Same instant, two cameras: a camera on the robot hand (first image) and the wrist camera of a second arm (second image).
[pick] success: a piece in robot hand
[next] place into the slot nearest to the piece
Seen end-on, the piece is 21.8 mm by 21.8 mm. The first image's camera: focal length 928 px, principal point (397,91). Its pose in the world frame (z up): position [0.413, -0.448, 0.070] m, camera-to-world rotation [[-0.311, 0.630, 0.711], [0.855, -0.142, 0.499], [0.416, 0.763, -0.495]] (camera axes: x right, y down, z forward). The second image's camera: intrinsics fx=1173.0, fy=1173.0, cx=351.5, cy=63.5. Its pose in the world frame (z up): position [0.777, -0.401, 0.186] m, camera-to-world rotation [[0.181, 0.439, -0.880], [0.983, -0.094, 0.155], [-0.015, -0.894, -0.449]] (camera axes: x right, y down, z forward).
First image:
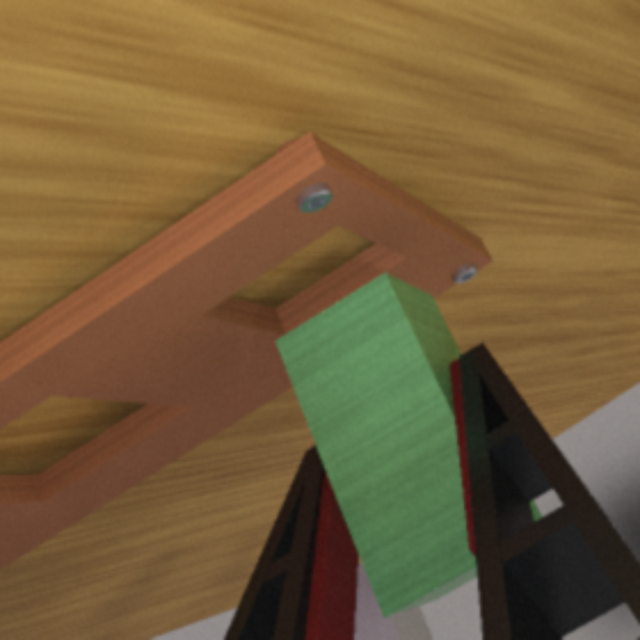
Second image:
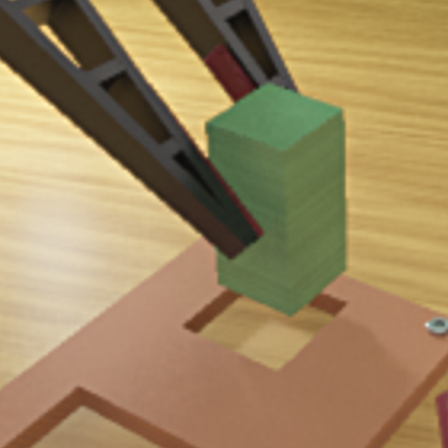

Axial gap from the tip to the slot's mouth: 8.8 mm
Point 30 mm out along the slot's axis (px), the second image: (259,208)
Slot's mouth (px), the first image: (310,285)
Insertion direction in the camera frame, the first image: [-0.42, -0.76, 0.49]
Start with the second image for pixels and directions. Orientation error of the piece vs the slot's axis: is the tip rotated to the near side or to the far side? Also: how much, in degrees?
0.0°
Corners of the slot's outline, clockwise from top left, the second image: (180,326), (255,265), (348,303), (277,371)
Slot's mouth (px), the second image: (265,314)
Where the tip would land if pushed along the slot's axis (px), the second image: (284,306)
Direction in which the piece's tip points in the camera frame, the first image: [-0.42, -0.76, 0.49]
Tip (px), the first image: (357,316)
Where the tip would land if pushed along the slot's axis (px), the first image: (337,272)
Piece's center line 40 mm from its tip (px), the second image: (275,128)
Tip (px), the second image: (283,276)
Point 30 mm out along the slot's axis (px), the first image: (379,447)
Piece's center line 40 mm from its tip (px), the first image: (462,551)
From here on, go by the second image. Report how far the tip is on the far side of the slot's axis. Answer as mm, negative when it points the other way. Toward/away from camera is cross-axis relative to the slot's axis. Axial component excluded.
2.6
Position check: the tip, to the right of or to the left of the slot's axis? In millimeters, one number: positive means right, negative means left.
4.6
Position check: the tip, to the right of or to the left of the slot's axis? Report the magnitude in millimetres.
Right, 4.6 mm
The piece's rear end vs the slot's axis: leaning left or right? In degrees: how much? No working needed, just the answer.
0.0°
